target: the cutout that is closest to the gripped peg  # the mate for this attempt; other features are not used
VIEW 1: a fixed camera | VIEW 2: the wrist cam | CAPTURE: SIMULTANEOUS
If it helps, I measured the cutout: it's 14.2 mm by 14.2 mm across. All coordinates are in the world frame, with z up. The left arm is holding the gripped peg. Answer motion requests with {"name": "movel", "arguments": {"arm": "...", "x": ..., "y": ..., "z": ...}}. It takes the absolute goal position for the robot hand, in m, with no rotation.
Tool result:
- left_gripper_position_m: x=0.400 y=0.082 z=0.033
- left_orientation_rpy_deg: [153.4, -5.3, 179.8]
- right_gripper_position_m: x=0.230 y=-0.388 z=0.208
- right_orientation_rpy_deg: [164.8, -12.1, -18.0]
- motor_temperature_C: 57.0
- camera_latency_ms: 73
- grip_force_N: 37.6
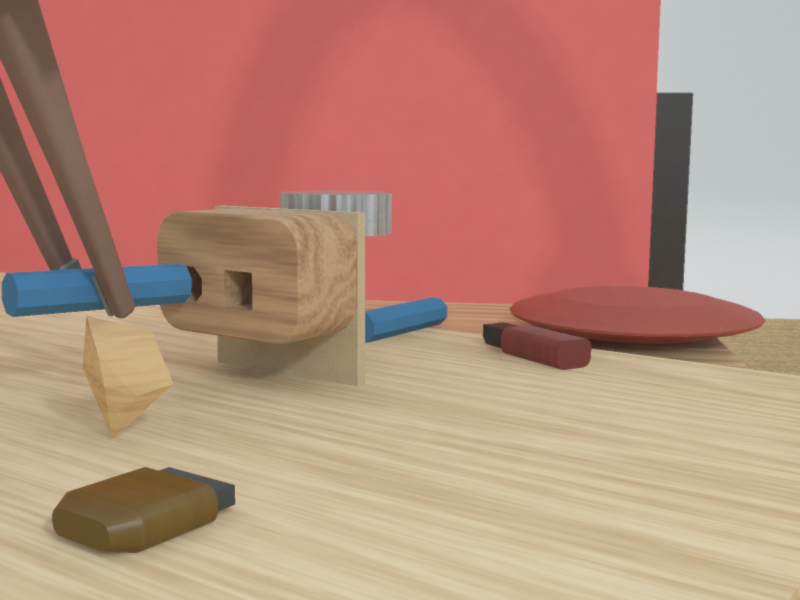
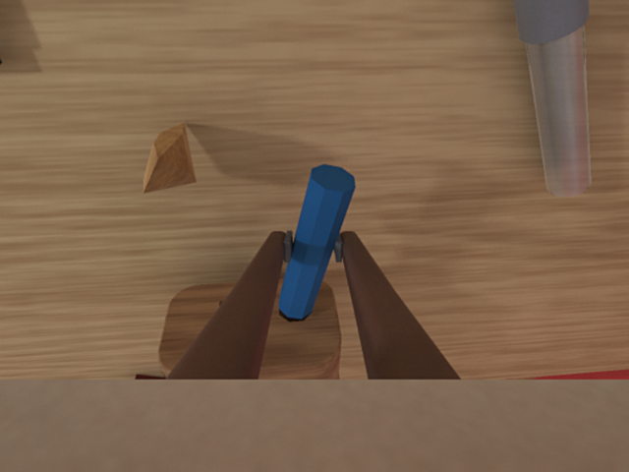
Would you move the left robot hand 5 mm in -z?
{"name": "movel", "arguments": {"arm": "left", "x": 0.400, "y": 0.082, "z": 0.028}}

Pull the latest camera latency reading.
73 ms
